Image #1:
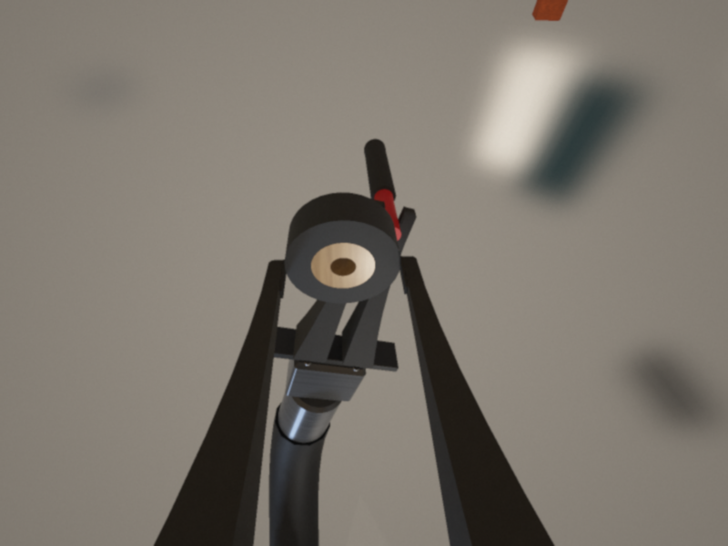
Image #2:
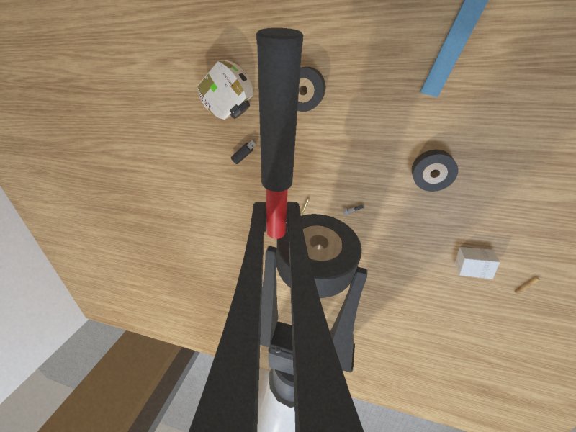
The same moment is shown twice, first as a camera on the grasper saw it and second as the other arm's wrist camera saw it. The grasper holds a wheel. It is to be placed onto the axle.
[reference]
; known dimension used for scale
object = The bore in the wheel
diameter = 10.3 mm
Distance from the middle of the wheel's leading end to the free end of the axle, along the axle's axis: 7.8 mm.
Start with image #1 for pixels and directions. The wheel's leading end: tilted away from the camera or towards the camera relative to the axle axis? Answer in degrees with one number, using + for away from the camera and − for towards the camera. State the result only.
0

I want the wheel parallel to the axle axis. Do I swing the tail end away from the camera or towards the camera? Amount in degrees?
0°

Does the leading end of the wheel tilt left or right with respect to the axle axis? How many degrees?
0°

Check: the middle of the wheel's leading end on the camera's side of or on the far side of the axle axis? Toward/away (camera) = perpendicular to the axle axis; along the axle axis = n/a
camera's side

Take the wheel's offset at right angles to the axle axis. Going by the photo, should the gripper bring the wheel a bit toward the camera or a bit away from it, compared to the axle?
A bit away from the camera, 9 mm.
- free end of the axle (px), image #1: (390, 235)
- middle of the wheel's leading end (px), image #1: (342, 236)
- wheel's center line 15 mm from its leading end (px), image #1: (343, 260)
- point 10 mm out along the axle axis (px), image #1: (393, 249)
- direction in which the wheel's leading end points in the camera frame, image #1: [-0.05, -0.72, 0.69]
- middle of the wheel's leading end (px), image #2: (319, 242)
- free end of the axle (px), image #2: (276, 231)
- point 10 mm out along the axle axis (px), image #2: (275, 244)
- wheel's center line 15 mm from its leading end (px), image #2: (315, 258)
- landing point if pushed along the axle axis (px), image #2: (320, 232)
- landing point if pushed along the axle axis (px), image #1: (341, 225)
